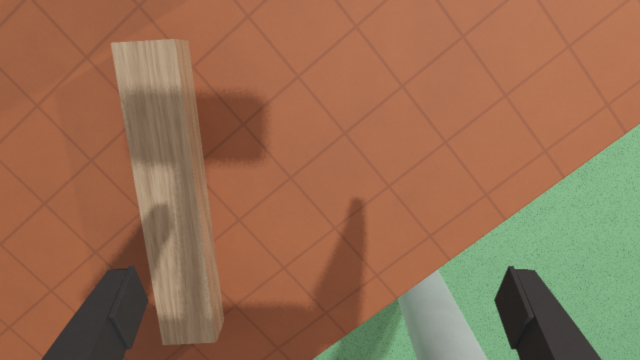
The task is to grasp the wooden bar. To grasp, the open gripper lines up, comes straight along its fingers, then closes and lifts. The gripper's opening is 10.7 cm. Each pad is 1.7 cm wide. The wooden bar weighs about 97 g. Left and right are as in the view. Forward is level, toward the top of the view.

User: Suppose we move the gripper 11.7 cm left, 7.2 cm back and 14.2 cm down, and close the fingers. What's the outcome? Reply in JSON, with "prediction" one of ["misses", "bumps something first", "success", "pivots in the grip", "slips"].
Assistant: {"prediction": "success"}

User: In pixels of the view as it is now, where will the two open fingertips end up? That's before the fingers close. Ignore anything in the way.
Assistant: [57, 276] and [222, 276]

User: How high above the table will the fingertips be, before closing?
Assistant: 1.2 cm

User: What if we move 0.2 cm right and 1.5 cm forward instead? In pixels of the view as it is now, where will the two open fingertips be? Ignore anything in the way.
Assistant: [141, 234] and [511, 234]

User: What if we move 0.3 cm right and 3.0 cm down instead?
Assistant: [182, 242] and [476, 242]

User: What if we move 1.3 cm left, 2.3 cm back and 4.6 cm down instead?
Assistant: [160, 279] and [420, 279]
